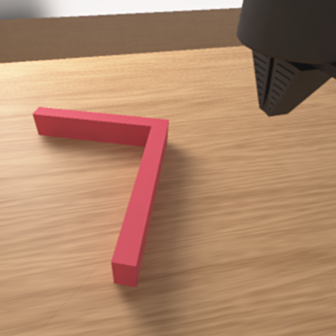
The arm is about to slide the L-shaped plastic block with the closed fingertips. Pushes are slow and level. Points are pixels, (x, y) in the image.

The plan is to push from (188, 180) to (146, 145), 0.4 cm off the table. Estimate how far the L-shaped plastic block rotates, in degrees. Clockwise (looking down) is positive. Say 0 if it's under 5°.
-15
